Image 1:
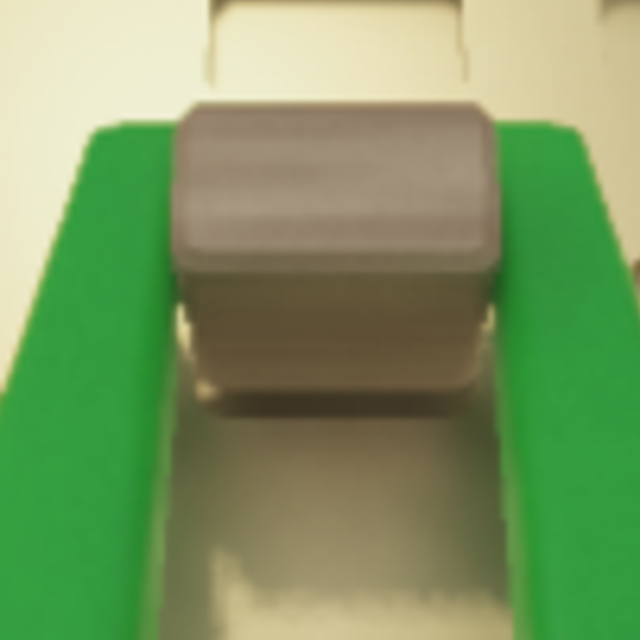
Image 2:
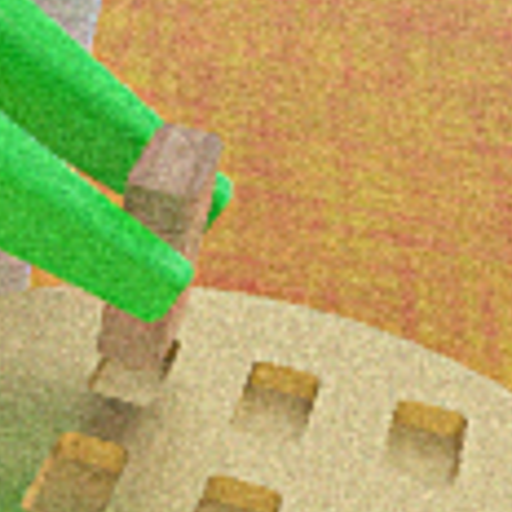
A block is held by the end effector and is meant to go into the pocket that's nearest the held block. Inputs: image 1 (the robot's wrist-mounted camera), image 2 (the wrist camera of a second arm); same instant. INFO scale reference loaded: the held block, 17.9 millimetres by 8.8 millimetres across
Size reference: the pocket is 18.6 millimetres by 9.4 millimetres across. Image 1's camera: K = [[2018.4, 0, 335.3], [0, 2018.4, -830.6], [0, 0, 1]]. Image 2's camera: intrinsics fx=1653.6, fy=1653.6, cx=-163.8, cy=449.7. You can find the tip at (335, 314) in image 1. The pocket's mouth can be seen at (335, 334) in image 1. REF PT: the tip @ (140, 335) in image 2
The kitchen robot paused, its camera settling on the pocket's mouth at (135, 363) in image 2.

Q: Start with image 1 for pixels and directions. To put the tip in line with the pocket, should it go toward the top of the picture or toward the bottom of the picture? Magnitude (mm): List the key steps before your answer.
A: Tip at (335, 314), pocket at (335, 334)
Gap along the axis ≈ 4.6 mm
Pushed straight in, it lands at (335, 334)
Its miss has a component of 0.0 px toward the bottom of the picture
Scale that way ≈ 17.02 px/mm
Offset = 0.0 / 17.02 = 0.0 mm
Answer: 0.0 mm

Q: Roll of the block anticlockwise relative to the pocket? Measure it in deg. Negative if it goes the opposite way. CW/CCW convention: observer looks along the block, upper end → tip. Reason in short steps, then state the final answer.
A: Across its tip, its midline runs from (210, 314) to (461, 314)
Matched to the pocket, that would run from (210, 314) to (461, 314)
So it's rolled about 0°
Answer: 0

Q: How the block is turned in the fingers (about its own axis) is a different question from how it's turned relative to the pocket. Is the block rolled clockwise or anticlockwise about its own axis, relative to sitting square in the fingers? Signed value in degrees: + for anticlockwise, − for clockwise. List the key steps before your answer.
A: Across its tip, its midline runs from (210, 314) to (461, 314)
Square in the fingers, that would run from (210, 314) to (461, 314)
So it's rolled about 0°
Answer: 0
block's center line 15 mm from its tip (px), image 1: (335, 244)
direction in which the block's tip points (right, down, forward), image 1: [0.00, 0.69, 0.73]
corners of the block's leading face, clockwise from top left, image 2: (130, 300), (180, 313), (151, 372), (99, 358)
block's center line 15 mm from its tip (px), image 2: (160, 237)
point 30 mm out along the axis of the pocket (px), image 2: (175, 165)
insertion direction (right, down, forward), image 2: [-0.06, 0.80, 0.60]
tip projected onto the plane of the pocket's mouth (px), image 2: (135, 363)
